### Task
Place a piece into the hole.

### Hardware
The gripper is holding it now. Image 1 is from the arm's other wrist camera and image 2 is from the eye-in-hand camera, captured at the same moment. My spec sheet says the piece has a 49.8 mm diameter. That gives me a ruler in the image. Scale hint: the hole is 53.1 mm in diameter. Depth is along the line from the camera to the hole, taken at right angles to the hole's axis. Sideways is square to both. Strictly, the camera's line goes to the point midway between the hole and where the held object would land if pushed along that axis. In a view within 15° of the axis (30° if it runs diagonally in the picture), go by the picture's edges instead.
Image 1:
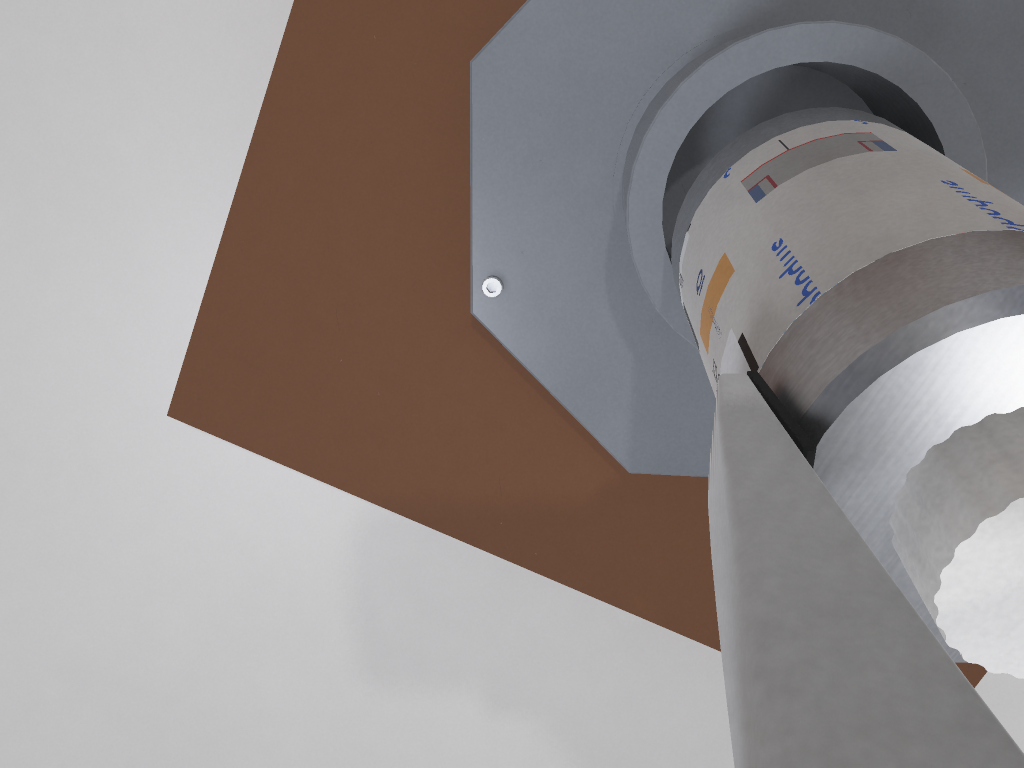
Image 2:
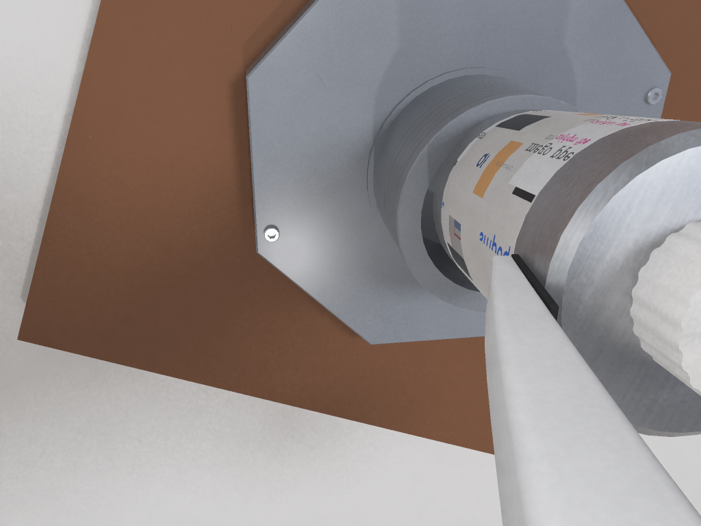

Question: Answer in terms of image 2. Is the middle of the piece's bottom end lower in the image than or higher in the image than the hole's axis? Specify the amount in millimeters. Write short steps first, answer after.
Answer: Leading end at [519, 200], hole at [509, 212]
Gap along the axis ≈ 4.3 mm
Pushed straight in, it lands at [512, 195]
Its miss has a component of 14.9 px up in the image
Scale that way ≈ 3.58 px/mm
Offset = 14.9 / 3.58 = 4.2 mm
Final answer: 4.2 mm higher
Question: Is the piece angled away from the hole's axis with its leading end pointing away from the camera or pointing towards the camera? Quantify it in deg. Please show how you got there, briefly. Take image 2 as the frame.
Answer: Leading end at [519, 200]
50 mm back along its center line: [606, 244]
If it were straight, that would be at [616, 282]
The difference has a component of 31.8 px towards the camera
At about 3.9 px/mm, that's 31.8 / 3.9 = 8.2 mm
Its back end leans asin(8.2 / 50) = 9° that way, so its leading end points away from the camera
Final answer: 9 degrees away
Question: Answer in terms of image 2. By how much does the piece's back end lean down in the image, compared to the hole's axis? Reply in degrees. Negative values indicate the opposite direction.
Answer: -5
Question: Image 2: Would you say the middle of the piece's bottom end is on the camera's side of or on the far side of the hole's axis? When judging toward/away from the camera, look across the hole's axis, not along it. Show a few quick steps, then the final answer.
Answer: Image 2: leading end at [519, 200], hole at [509, 212]
Image 1: leading end at [803, 241], hole at [803, 210]
Let g be the gap along the axis, d the offset away from image 2's camera, and s the offset downward in image 2
s ≈ -4.2 mm
In image 2 it looks -0.5 mm out along the axis: 0.52 g + 0.85 d + 0.02 s = -0.5
In image 1 it looks 3.5 mm out along the axis: 0.26 g - 0.95 d + 0.15 s = 3.5
Solving: g = 4.4 mm, d = -3.2 mm
Final answer: camera's side
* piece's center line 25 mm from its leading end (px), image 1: [844, 294]
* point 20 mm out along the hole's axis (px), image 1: [828, 226]
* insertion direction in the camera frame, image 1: [0.09, -0.33, 0.94]
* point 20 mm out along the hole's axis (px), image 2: [539, 239]
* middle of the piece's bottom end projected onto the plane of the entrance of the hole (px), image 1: [798, 237]
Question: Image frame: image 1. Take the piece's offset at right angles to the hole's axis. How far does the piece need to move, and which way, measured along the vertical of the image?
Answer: 5.2 mm toward the top
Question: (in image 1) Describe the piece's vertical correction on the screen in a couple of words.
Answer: Move it up
